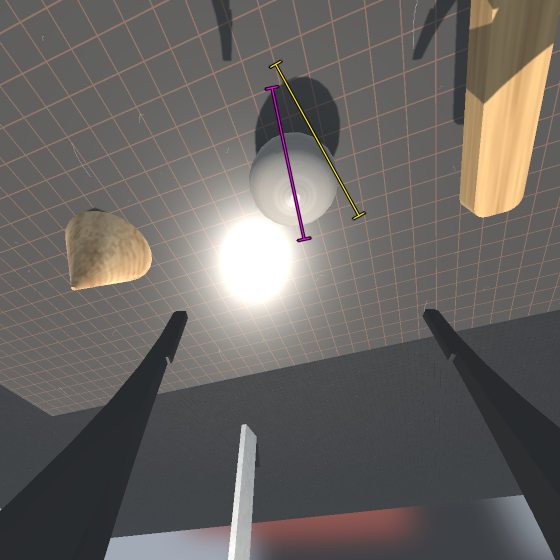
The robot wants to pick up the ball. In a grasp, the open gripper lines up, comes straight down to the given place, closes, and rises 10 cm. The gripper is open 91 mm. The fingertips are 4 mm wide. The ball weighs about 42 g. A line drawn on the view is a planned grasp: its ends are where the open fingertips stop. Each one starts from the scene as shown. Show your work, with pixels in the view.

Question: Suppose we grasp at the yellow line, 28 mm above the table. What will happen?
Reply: Open fingertips: [275, 64] and [358, 215]
Way in: clear.
The fingers overlap it by 13 mm from their tips.
They only catch its edge, so the first finger pushes it aside.
Answer: A finger catches its edge, and pushes it aside.

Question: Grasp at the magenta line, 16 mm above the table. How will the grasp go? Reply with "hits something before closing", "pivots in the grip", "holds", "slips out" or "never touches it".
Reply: Open fingertips: [271, 87] and [304, 239]
Way in: clear.
The fingers overlap it by 35 mm from their tips.
Width at the pads: 51 mm
Once gripped, the pads press on it head-on.
Weight: about 42 g
Center of mass: [293, 181], 1 mm horizontally from the middle of where it's gripped
The pads can hold that.
Answer: holds
